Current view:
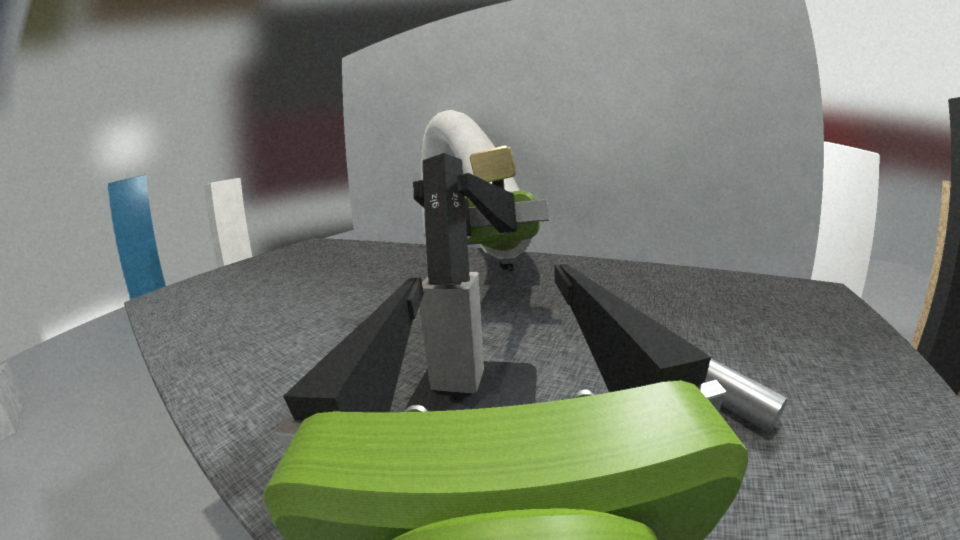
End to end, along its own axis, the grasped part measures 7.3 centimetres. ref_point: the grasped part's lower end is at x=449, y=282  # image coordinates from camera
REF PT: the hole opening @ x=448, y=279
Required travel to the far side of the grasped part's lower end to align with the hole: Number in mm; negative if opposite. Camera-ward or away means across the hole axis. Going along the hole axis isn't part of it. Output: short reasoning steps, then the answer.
Tip at x=449, y=282, hole at x=448, y=279
Gap along the axis ≈ 3.6 mm
Pushed straight in, it lands at x=450, y=288
Its miss has a component of 9.1 px to the near side
Scale that way ≈ 0.55 px/mm
Offset = 9.1 / 0.55 = 16.5 mm
=> 16.5
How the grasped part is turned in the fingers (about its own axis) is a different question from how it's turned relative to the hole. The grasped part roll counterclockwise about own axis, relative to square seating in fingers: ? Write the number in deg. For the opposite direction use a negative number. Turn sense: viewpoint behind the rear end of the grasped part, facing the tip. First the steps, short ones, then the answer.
Across its tip, its midline runs from x=438, y=283 to x=460, y=282
Square in the fingers, that would run from x=436, y=283 to x=462, y=282
So it's rolled about 20° clockwise
=> -20
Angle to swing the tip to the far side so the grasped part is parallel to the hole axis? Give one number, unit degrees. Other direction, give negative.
18
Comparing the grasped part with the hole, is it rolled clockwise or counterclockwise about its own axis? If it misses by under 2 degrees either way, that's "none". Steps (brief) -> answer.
Across its tip, its midline runs from x=438, y=283 to x=460, y=282
Matched to the hole, that would run from x=436, y=283 to x=463, y=282
So it's rolled about 22° clockwise
=> clockwise
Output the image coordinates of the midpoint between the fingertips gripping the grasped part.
x=439, y=185
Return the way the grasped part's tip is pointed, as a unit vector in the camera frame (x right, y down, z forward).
[0.07, 1.00, -0.02]
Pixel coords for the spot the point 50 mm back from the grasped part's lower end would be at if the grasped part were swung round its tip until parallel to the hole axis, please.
x=442, y=193
